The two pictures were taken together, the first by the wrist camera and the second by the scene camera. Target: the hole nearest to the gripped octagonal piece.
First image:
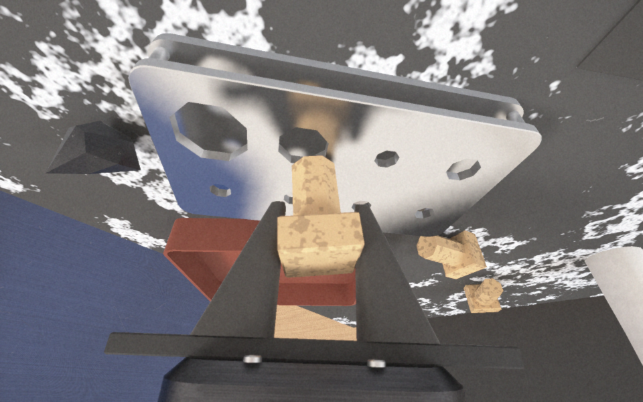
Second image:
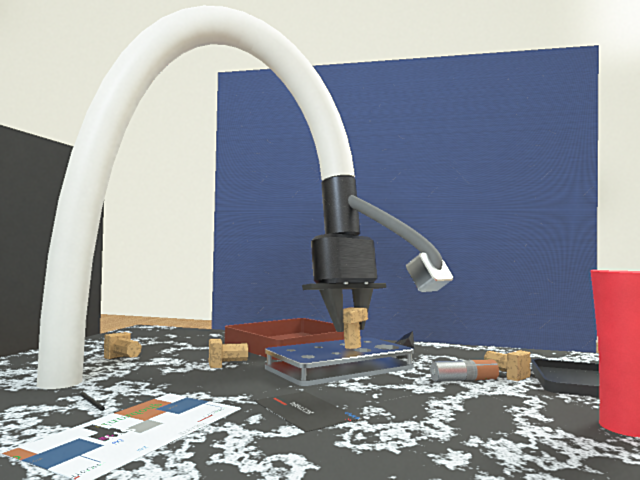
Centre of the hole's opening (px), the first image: (303, 147)
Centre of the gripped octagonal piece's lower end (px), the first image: (313, 169)
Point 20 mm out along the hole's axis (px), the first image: (300, 185)
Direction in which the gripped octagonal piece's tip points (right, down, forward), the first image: [-0.08, -0.85, 0.53]
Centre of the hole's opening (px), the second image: (362, 350)
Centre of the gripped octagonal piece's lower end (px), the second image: (353, 346)
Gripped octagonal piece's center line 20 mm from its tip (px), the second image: (351, 329)
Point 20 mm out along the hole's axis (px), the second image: (362, 332)
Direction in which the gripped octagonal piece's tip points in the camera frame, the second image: [0.08, 1.00, -0.01]
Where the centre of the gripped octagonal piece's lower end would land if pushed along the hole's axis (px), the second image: (353, 348)
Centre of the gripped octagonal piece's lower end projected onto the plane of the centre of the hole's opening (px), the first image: (313, 165)
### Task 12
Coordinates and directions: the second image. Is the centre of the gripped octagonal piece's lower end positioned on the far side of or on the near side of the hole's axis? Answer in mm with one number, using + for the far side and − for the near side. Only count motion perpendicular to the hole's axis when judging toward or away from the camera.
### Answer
4.3
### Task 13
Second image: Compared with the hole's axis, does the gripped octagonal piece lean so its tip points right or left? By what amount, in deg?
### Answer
6 deg right
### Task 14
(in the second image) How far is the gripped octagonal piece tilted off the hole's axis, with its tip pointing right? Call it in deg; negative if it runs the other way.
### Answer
6
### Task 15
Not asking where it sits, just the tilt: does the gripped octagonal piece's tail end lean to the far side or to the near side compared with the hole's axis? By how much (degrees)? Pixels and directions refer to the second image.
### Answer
1 deg to the near side
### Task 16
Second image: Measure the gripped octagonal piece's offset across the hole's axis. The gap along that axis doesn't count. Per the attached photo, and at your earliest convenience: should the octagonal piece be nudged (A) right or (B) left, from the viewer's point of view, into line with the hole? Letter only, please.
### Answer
A
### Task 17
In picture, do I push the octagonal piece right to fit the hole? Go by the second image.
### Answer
Yes
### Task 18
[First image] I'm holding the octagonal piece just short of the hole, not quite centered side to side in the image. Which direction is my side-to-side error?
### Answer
Rightward.
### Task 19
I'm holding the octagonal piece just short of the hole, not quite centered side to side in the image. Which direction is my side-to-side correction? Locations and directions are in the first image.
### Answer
Leftward.
